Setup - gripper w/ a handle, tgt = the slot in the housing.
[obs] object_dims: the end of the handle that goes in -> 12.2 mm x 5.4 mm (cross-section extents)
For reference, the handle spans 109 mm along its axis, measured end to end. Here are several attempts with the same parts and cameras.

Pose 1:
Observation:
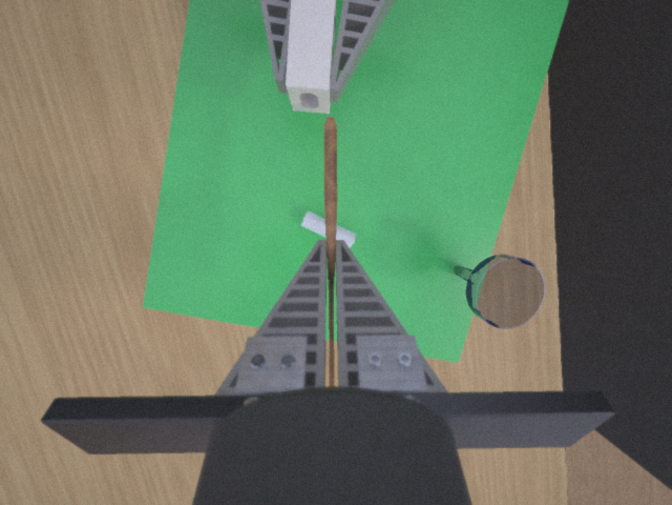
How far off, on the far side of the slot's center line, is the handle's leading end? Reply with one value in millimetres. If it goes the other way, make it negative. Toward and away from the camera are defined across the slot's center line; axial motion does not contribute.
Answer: 0
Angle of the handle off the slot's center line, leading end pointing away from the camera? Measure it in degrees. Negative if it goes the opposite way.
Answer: 4
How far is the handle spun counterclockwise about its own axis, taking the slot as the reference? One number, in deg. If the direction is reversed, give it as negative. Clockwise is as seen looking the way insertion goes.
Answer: 0
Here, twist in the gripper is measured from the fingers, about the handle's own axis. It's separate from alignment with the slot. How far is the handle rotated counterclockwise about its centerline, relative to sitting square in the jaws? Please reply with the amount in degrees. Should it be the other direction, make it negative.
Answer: 0
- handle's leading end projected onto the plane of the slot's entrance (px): [331, 103]
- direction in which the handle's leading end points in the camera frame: [-0.01, -1.00, 0.02]

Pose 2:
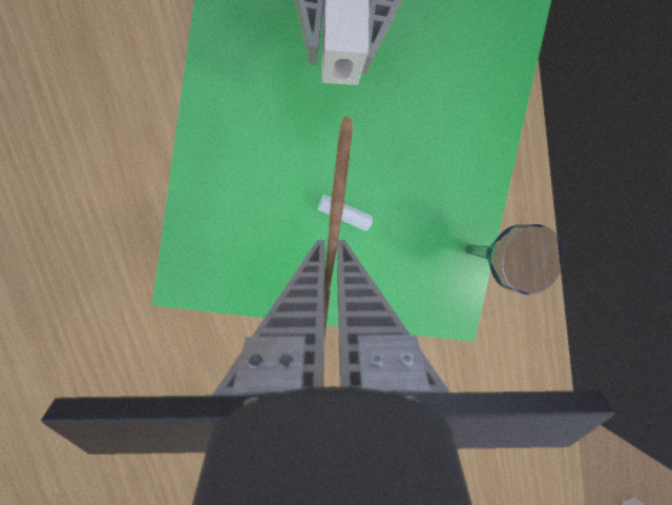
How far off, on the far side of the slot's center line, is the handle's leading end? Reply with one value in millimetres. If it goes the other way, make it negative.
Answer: 1
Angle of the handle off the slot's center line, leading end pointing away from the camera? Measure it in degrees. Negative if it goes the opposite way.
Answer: 0
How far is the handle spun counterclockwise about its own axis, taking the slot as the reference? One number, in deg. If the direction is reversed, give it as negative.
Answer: 3
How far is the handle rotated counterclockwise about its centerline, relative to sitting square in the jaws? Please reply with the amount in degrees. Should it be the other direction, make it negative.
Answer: -2
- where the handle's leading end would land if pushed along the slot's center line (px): [347, 70]
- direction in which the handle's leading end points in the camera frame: [0.12, -0.99, 0.01]
